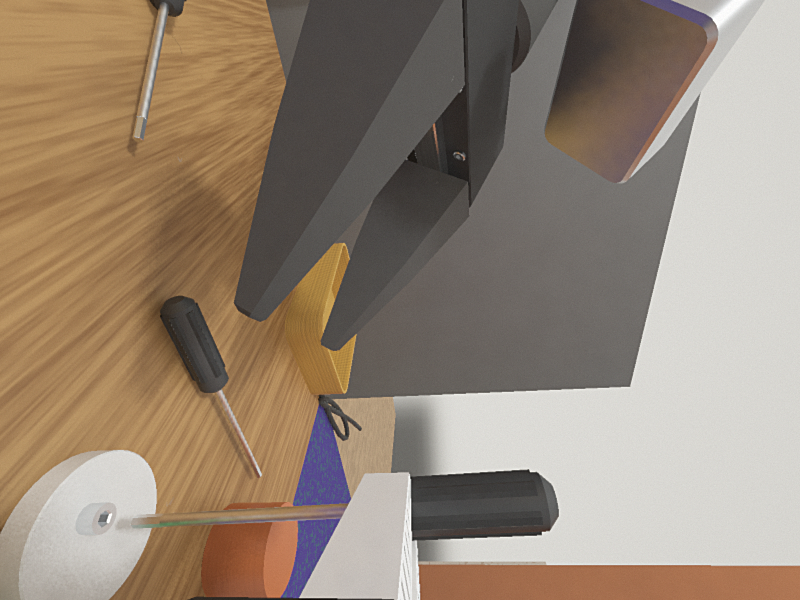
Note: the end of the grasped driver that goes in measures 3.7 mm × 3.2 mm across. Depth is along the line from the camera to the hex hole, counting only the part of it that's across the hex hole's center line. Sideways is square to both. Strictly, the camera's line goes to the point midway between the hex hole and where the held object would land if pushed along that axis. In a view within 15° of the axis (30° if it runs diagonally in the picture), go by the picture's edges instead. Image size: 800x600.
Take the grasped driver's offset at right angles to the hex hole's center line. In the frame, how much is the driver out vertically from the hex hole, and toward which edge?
0.9 mm, toward the bottom edge
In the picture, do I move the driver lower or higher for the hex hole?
Move it higher in the picture.
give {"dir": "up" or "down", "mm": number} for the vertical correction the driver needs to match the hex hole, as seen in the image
{"dir": "up", "mm": 0.9}
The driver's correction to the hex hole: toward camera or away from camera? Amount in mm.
Toward camera, 2.0 mm.
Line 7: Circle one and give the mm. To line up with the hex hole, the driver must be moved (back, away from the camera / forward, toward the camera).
Forward, toward the camera, 2.0 mm
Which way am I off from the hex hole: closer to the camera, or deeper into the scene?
Deeper into the scene.
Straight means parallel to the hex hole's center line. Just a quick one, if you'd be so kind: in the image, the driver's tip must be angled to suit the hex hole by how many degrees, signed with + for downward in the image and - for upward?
-2°
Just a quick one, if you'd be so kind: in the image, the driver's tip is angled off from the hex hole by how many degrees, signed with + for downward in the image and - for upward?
+2°
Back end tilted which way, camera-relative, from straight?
Toward the camera.
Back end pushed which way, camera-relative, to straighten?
Away from the camera.
